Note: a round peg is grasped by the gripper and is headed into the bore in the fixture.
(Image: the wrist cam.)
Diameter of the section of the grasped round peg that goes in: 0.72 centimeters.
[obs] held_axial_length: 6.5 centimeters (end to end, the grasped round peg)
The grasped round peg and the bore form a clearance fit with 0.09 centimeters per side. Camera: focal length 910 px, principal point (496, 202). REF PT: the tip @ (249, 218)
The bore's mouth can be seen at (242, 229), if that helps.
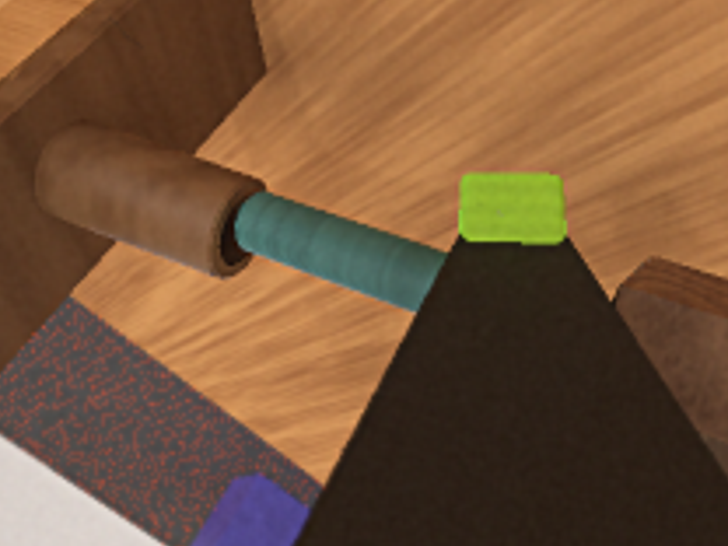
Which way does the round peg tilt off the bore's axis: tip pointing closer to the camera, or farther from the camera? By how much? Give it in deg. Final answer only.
farther, 8°
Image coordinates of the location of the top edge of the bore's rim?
(256, 193)
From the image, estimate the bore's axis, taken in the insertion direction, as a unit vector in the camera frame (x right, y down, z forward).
[-0.92, -0.30, 0.24]
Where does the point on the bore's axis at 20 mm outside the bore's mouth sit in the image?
(396, 284)
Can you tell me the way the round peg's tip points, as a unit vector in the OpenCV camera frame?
[-0.89, -0.27, 0.37]
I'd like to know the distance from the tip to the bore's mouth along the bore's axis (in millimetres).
2 mm
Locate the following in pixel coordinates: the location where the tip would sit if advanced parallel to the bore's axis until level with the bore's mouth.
(237, 214)
